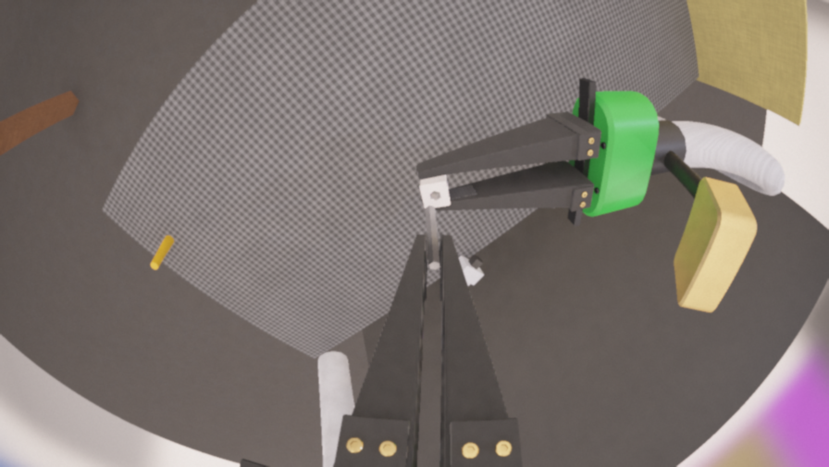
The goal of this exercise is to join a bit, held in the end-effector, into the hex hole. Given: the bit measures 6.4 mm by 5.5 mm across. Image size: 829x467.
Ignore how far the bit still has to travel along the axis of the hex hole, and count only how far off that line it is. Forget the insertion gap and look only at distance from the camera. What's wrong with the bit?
Too far from the camera.
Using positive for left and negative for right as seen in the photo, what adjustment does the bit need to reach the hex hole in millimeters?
-3.3 mm
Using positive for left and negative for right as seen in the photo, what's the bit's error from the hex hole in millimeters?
+3.3 mm
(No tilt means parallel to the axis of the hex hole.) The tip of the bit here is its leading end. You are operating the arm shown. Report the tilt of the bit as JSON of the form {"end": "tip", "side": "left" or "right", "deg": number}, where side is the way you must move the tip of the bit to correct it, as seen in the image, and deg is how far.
{"end": "tip", "side": "right", "deg": 2}
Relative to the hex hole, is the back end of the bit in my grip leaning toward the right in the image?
Yes
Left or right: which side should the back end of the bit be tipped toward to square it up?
Left
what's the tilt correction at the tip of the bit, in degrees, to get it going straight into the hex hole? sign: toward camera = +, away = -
-2°
